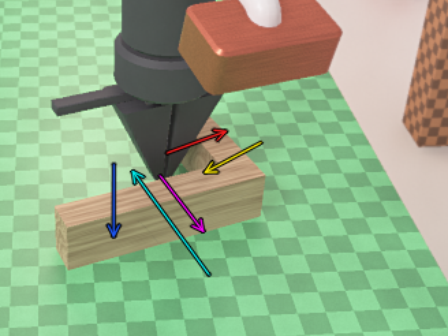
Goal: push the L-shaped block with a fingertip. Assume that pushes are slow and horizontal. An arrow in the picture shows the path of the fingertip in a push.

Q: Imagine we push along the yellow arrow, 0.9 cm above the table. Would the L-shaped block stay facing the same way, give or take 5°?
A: Yes.
